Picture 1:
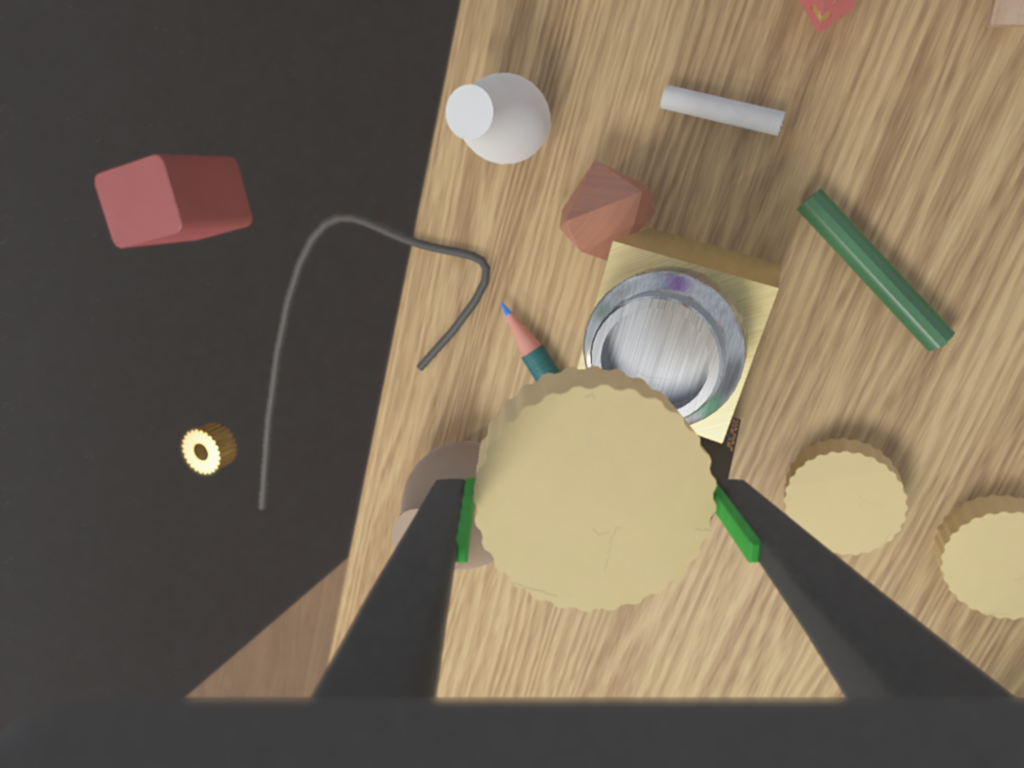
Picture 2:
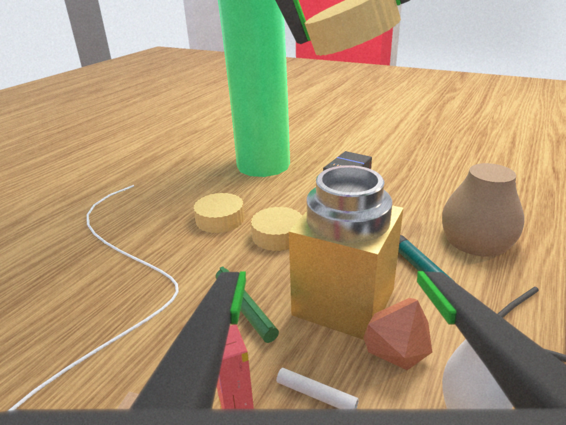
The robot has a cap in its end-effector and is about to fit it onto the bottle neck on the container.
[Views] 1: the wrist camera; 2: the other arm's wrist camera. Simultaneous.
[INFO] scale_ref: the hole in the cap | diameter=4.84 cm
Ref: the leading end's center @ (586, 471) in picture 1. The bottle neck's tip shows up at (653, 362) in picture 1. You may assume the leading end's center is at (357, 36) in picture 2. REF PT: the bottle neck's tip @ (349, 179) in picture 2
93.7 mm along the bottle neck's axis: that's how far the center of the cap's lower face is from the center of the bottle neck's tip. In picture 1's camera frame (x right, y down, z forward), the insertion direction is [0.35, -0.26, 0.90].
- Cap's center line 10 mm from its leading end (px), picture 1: (590, 487)
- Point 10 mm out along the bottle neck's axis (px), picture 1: (648, 368)
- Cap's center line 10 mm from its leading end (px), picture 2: (351, 19)
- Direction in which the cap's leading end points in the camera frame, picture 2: [0.39, 0.81, 0.44]
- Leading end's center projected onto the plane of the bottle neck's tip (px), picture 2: (350, 175)
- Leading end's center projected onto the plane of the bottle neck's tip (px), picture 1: (653, 376)
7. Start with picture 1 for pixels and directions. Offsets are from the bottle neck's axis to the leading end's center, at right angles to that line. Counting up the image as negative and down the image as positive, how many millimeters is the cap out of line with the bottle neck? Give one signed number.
+5.2 mm
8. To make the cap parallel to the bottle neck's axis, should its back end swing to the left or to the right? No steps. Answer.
Left
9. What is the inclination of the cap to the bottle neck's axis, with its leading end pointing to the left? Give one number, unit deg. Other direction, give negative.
21
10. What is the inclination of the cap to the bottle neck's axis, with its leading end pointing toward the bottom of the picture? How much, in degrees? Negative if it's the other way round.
2
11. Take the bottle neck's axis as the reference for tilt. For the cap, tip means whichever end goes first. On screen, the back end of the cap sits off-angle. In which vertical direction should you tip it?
Down
